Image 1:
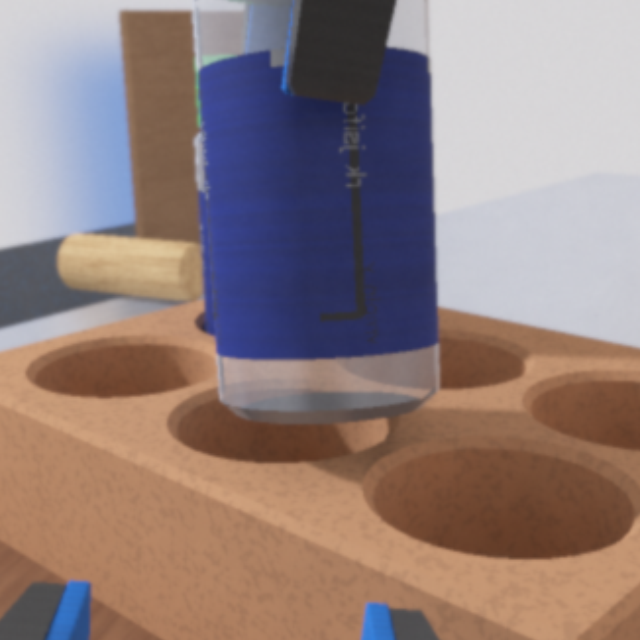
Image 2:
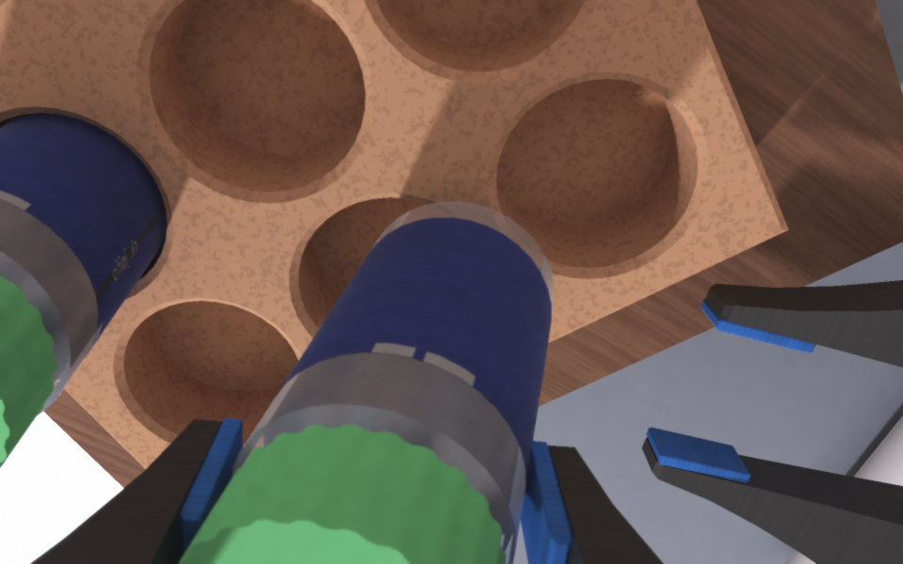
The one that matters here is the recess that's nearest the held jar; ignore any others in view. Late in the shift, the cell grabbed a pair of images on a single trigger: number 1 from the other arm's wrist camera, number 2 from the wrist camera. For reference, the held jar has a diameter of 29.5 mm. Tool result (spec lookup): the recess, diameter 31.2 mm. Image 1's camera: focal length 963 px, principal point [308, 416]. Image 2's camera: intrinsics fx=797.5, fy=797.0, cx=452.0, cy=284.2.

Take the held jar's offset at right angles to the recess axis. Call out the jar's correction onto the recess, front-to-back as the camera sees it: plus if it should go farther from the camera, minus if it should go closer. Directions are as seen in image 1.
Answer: +9.7 mm
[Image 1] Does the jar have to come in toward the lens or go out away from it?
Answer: out
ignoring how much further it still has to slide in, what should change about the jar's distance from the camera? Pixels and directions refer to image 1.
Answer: make it farther
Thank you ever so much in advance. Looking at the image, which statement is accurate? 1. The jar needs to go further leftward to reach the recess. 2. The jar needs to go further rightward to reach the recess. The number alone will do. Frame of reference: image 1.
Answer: 1
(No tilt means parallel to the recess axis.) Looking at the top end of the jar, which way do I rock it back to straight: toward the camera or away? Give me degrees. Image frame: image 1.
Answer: Toward the camera, 11.4°
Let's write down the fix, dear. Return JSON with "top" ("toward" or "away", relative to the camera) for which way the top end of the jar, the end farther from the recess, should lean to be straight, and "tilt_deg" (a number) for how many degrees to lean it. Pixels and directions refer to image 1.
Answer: {"top": "toward", "tilt_deg": 11.4}
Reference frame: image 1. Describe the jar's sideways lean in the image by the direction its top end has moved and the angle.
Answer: Left, 2.1°
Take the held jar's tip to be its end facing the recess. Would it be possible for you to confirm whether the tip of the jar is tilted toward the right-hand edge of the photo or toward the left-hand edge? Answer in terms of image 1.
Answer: It is tilted toward the right-hand edge.
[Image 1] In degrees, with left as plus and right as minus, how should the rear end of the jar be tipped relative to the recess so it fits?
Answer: -2.1°
